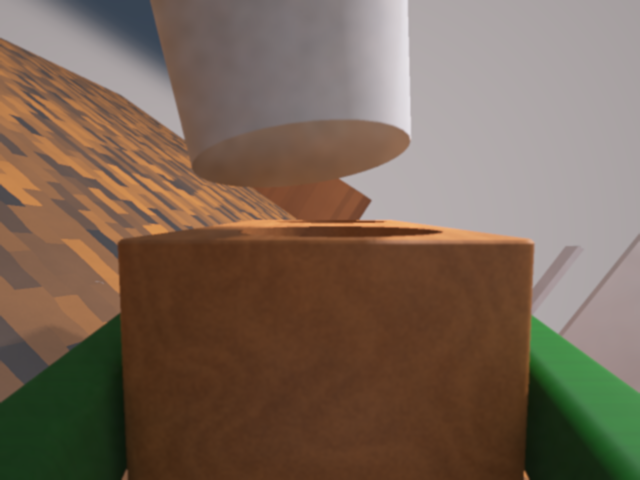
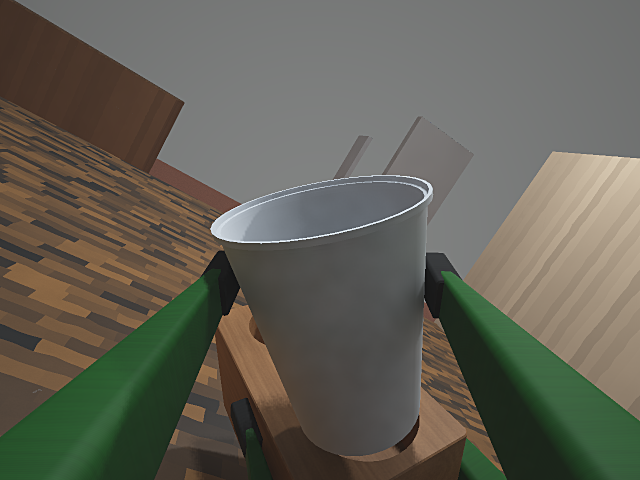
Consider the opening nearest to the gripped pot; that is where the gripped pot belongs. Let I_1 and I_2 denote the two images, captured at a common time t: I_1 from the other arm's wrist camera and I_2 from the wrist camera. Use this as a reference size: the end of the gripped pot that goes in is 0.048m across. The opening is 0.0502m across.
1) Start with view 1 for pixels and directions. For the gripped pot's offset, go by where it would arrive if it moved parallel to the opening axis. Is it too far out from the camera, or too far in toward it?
Too far in toward the camera, 8.8 mm.
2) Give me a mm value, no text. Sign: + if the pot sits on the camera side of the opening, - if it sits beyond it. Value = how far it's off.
8.8
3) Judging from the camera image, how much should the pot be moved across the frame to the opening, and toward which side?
8.6 mm toward the right
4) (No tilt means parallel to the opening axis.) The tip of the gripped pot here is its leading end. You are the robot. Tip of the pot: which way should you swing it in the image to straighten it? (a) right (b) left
b
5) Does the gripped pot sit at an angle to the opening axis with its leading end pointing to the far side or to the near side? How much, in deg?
8° to the near side
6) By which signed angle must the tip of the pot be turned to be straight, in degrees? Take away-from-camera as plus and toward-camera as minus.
+8°
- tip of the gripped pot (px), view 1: (302, 162)
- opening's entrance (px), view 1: (339, 230)
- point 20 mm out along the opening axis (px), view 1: (339, 150)
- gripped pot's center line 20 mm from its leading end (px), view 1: (291, 77)
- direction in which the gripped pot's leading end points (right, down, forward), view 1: [0.13, 0.99, -0.06]
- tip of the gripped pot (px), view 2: (357, 402)
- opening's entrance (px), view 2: (361, 408)
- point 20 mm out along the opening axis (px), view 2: (363, 373)
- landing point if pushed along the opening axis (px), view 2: (356, 431)
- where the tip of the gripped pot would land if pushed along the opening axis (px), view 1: (303, 232)
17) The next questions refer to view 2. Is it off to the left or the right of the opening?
left
